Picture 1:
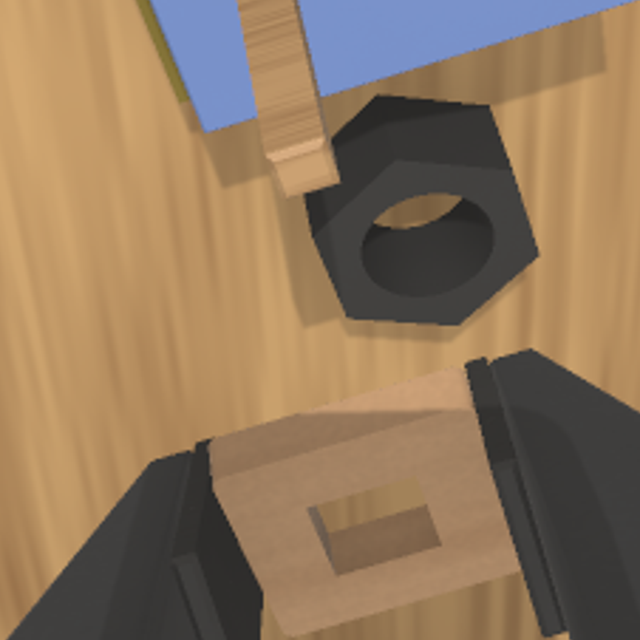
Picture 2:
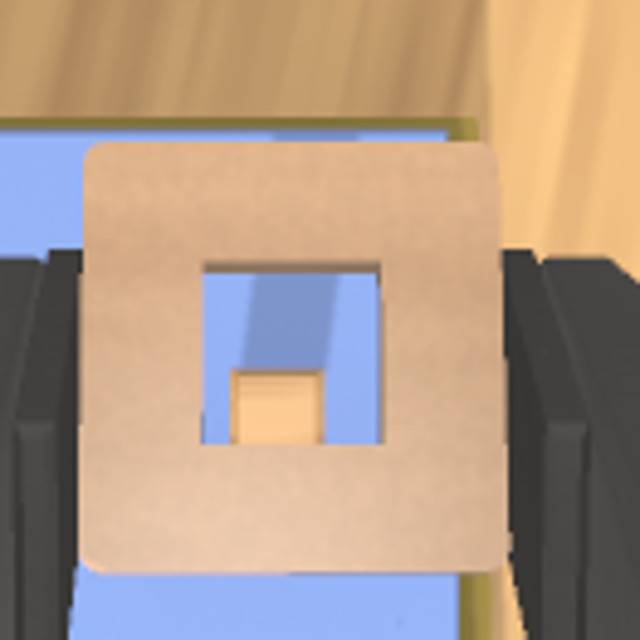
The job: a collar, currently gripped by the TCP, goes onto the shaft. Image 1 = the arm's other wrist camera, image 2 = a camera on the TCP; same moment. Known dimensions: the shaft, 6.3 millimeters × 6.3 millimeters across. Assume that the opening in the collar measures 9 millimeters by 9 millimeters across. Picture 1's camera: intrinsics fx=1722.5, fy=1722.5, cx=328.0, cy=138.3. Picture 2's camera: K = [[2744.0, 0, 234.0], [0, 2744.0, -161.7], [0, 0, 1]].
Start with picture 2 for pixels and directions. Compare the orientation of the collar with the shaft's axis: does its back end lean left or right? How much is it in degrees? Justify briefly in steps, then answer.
Leading end at (290, 361)
10 mm back along its center line: (294, 339)
If it were straight, that would be at (294, 336)
The difference has a component of 0.1 px left
At about 21.02 px/mm, that's 0.1 / 21.02 = 0.0 mm
Its back end leans asin(0.0 / 10) = 0° that way
Answer: 0°
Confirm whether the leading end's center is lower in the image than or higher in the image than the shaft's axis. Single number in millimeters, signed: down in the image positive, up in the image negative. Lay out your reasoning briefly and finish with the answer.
Leading end at (290, 361), shaft at (277, 414)
Gap along the axis ≈ 42.6 mm
Pushed straight on, it lands at (278, 436)
Its miss has a component of 22.0 px down in the image
Scale that way ≈ 15.44 px/mm
Offset = 22.0 / 15.44 = 1.4 mm
Answer: 1.4
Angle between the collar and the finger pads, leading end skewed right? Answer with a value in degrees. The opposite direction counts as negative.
0
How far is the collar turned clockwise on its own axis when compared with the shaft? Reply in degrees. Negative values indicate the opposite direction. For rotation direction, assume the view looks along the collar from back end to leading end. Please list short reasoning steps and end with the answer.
Across its leading end, its midline runs from (85, 361) to (495, 361)
Matched to the shaft, that would run from (85, 361) to (495, 361)
So it's rolled about 0°
Answer: 0
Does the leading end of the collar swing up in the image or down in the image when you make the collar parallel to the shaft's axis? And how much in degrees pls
1° down
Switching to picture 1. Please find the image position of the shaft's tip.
(303, 173)
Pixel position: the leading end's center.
(366, 484)
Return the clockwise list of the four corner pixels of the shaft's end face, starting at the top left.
(273, 162), (320, 147), (333, 183), (287, 197)
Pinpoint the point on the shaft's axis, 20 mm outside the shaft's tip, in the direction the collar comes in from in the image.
(331, 307)
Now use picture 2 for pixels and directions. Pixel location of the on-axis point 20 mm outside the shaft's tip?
(282, 381)
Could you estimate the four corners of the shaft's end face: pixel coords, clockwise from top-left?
(240, 376), (315, 376), (315, 453), (240, 453)
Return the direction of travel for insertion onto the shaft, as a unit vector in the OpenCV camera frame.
[0.00, 0.30, 0.95]
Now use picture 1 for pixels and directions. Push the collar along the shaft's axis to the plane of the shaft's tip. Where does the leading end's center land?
(300, 162)
